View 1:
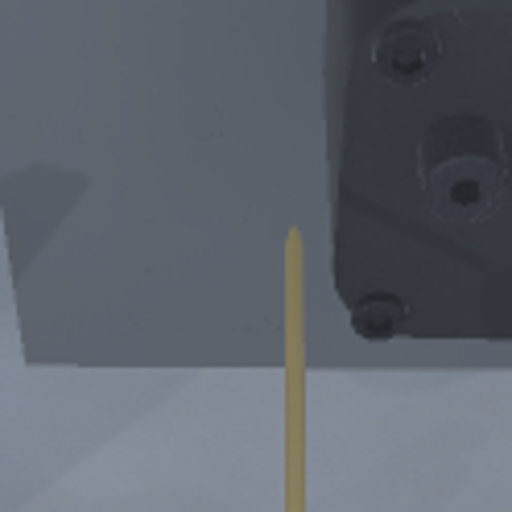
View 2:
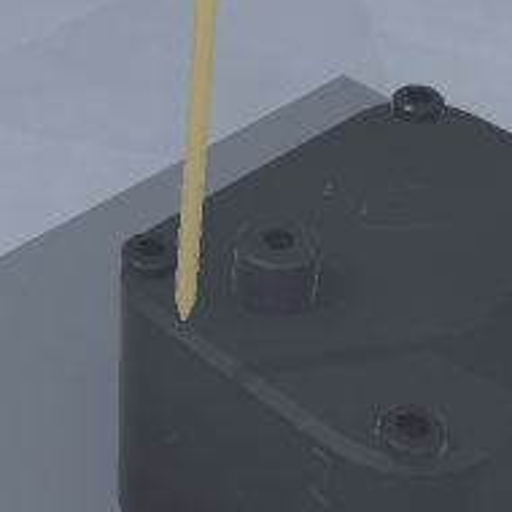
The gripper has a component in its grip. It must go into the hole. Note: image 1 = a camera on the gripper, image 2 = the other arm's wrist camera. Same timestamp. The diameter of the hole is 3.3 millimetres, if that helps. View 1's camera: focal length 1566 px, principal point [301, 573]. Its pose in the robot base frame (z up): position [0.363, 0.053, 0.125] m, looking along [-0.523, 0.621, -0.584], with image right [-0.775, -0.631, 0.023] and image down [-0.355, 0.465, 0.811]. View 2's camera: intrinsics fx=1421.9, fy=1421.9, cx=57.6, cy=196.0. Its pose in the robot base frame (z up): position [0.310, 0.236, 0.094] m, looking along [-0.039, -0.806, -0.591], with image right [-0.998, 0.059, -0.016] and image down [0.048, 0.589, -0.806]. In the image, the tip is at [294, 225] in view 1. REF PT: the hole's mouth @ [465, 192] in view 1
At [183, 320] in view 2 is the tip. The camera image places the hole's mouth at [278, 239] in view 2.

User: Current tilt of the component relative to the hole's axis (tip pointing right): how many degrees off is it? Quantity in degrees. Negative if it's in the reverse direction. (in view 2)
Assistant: -1

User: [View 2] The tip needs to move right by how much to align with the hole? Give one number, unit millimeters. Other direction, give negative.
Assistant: 8.6

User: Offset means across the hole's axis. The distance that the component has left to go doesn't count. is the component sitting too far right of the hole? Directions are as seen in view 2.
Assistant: no

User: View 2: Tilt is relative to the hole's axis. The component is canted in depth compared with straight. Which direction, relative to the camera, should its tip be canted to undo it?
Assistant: Toward the camera

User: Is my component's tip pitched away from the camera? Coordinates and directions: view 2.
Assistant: Yes.

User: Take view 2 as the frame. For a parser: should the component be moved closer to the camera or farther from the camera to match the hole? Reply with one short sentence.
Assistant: It should be moved farther from the camera.
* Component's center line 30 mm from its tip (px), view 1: [295, 461]
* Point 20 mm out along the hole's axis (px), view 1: [484, 337]
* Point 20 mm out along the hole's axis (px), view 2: [294, 72]
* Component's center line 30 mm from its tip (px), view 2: [202, 50]
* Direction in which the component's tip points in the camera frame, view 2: [0.00, 0.78, 0.62]
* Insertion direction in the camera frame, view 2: [0.02, 0.81, 0.59]
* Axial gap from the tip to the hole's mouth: 1.2 mm
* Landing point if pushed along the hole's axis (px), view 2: [183, 330]
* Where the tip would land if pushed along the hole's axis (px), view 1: [293, 217]

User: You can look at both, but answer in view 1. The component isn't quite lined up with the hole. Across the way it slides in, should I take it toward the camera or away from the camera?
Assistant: toward

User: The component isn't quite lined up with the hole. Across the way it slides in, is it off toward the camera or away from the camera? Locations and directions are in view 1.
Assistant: away
